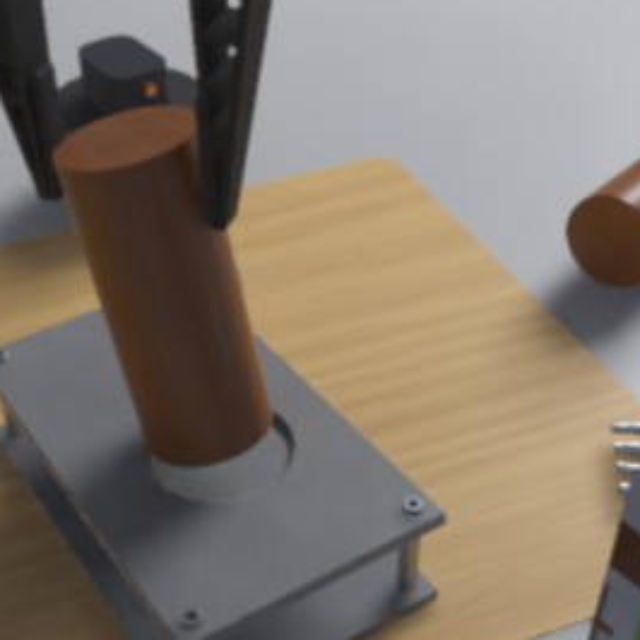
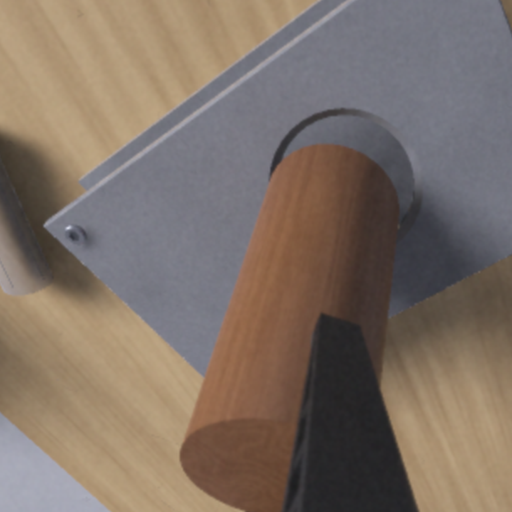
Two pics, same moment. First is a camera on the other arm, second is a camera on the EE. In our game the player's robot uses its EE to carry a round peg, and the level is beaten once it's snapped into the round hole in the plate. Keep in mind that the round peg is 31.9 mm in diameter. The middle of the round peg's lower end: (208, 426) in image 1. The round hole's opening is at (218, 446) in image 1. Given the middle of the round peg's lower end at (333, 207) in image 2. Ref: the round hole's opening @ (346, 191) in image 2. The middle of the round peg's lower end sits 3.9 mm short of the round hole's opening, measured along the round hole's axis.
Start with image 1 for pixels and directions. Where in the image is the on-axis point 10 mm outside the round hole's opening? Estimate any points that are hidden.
(216, 416)
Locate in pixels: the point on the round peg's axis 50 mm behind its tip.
(157, 246)
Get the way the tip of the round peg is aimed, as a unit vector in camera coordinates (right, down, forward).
[0.23, 0.80, 0.55]
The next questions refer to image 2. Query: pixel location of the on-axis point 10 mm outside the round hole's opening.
(346, 209)
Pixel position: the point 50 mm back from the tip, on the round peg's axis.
(300, 362)
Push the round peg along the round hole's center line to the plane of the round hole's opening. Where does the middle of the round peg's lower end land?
(334, 200)
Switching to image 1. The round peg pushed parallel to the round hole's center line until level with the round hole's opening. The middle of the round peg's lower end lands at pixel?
(209, 438)
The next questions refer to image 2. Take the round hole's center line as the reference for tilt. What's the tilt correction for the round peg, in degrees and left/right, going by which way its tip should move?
6° left
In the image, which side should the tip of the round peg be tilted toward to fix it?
Left
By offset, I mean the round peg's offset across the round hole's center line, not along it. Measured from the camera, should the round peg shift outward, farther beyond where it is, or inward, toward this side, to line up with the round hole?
Inward
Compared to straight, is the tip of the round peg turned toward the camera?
Yes
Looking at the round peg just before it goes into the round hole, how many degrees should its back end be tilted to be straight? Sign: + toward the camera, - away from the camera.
+10°
